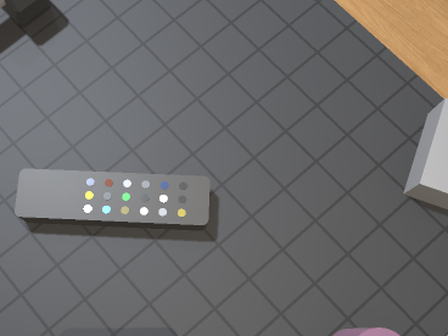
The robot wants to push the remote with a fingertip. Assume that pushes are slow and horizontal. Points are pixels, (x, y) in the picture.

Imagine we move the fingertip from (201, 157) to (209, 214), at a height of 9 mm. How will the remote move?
It slides, and turns clockwise by about 20° (seen from above).
